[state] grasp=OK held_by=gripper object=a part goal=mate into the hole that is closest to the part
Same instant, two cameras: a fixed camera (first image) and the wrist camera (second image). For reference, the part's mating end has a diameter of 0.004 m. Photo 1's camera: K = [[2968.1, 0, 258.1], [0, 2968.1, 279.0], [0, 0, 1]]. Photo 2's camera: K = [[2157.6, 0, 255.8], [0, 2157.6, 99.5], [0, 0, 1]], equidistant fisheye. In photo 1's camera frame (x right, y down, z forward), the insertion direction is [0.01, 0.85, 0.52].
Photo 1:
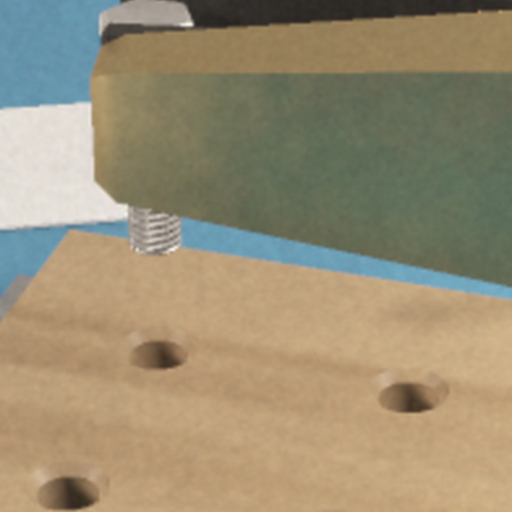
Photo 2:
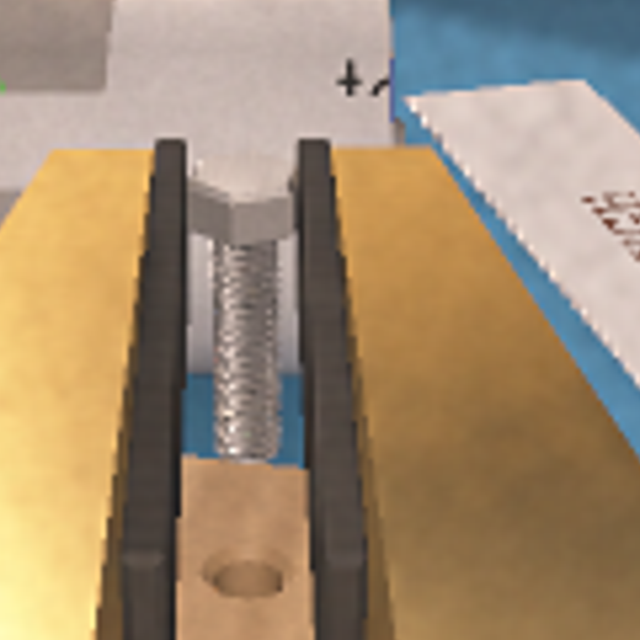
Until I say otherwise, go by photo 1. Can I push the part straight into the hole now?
Yes. It's lined up and straight, so slide it straight in.
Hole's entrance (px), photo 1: [157, 348]
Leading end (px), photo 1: [155, 243]
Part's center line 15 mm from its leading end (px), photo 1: [148, 62]
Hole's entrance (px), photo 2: [248, 571]
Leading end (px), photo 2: [247, 449]
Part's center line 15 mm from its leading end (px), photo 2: [244, 229]
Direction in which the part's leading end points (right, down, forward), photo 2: [0.01, 0.92, 0.38]
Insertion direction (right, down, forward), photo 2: [0.00, 0.92, 0.38]
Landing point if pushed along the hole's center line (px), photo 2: [247, 572]
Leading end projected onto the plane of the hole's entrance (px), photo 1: [159, 348]
